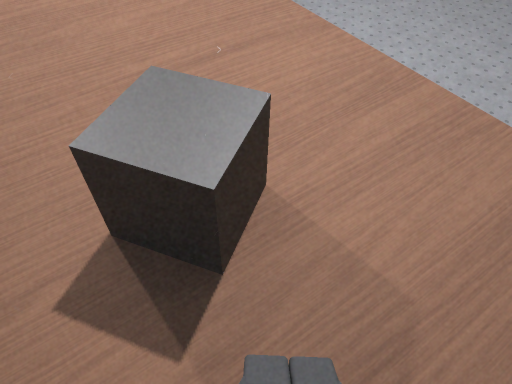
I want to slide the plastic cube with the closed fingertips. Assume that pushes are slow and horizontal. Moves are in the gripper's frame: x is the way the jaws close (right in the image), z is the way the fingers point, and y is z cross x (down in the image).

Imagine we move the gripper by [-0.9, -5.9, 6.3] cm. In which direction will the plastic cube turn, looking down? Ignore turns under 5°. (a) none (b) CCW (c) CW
b

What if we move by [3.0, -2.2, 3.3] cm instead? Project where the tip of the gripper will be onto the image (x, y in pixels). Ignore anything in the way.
[379, 249]

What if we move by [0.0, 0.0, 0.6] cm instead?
[286, 358]

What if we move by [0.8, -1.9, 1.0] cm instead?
[321, 280]

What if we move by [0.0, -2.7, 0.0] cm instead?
[294, 261]

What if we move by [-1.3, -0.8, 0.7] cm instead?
[233, 323]
